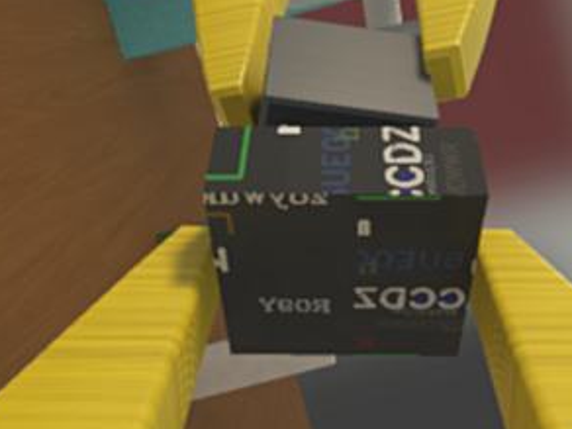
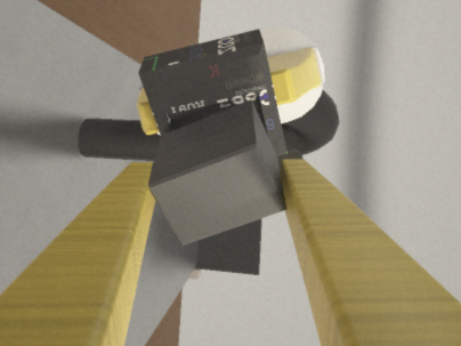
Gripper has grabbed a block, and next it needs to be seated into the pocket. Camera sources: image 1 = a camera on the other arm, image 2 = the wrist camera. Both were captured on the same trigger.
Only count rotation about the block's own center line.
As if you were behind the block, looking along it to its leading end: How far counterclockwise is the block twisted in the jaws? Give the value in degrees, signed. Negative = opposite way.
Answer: +23
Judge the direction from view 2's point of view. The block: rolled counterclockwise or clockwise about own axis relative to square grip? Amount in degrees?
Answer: 23 degrees counterclockwise
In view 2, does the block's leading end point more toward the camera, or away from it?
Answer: Away
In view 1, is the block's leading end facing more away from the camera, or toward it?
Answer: Toward
